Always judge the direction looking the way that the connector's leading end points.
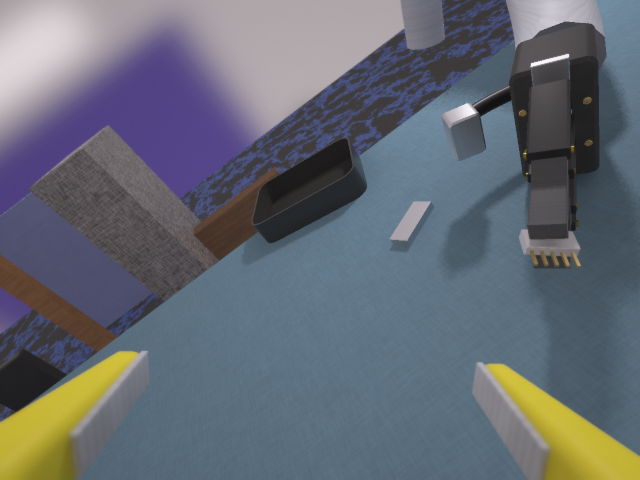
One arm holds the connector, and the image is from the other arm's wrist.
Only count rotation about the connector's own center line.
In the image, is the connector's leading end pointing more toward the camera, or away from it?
Toward

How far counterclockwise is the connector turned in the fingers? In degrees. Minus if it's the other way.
20

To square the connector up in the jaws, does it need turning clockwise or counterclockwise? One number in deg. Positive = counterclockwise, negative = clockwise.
-20
